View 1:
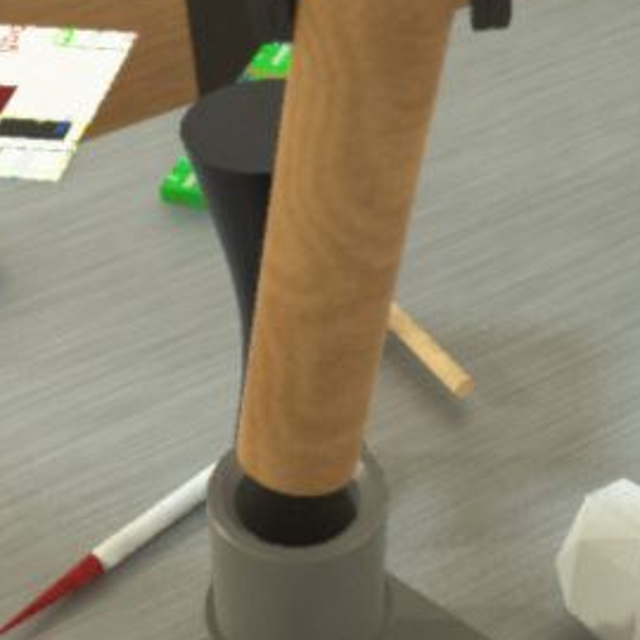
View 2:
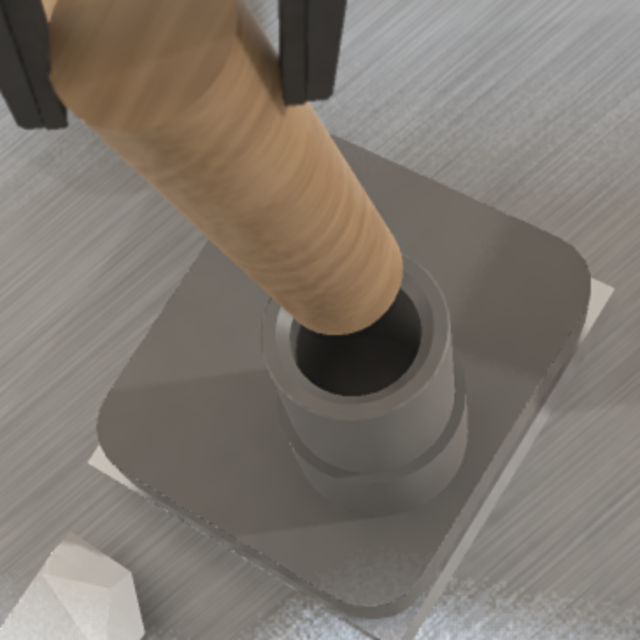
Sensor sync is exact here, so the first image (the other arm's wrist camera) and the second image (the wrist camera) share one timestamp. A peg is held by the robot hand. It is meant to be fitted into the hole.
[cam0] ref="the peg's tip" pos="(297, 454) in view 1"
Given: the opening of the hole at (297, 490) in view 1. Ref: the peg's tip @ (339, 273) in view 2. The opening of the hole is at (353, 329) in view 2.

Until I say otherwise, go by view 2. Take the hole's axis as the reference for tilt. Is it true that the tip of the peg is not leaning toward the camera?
Yes

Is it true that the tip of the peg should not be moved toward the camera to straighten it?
No

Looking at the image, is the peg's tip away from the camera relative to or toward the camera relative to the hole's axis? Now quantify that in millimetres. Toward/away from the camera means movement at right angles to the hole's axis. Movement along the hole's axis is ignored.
away, 4.2 mm

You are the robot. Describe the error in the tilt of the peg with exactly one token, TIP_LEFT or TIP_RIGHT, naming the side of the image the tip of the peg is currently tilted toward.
TIP_RIGHT

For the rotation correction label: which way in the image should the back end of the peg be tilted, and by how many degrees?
Right, 9°
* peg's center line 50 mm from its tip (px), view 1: (348, 166)
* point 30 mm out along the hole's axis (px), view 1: (295, 354)
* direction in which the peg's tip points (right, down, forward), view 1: [-0.17, 0.70, 0.69]
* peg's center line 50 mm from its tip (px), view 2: (241, 155)
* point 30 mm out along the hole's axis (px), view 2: (333, 248)
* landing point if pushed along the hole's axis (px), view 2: (347, 306)
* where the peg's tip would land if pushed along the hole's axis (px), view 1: (298, 509)
